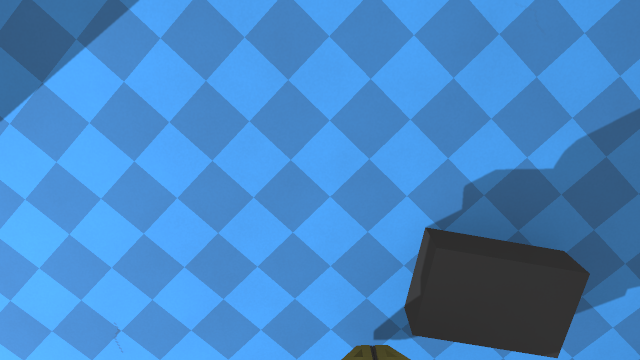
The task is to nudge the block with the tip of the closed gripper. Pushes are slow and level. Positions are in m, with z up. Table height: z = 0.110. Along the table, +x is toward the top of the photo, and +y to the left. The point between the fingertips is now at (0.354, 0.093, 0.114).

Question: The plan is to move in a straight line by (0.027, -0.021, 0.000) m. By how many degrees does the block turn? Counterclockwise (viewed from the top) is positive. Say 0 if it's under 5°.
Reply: -27

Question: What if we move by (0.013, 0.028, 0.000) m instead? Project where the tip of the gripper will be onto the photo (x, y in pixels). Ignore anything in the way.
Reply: (295, 318)
